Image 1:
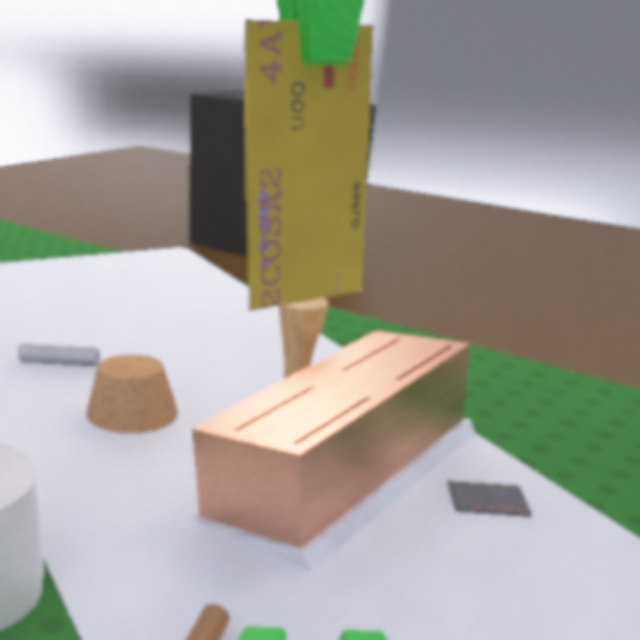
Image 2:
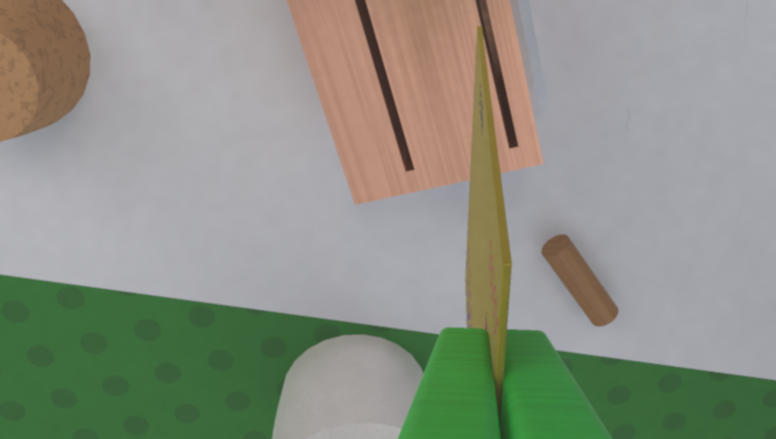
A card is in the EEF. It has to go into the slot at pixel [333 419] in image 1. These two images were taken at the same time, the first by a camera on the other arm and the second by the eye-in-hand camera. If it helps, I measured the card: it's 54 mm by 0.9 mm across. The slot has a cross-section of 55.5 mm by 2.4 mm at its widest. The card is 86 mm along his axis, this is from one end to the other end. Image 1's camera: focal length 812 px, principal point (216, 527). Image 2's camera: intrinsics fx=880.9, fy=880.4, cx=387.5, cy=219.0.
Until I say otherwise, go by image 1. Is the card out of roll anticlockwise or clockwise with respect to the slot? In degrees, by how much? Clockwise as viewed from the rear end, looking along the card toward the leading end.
clockwise, 15°
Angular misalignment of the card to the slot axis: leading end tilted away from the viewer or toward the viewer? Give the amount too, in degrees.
toward, 3°
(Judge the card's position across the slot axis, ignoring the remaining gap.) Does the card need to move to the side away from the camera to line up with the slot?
Yes
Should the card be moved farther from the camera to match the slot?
Yes
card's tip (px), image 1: (307, 300)
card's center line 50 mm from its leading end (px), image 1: (310, 147)
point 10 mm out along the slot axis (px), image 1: (333, 394)
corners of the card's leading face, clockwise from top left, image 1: (251, 311), (357, 290), (359, 291), (253, 311)
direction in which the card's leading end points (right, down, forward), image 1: [0.03, 0.90, 0.44]
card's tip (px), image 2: (472, 161)
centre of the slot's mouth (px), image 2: (490, 45)
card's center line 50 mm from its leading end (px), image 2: (481, 299)
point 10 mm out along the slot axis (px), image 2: (493, 59)
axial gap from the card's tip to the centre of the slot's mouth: 46.4 mm
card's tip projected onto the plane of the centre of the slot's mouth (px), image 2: (466, 75)
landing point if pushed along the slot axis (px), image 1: (309, 421)
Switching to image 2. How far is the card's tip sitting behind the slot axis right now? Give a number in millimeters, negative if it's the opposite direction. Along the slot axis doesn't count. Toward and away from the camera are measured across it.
6.7
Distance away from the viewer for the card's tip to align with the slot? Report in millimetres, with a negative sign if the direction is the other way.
-6.7
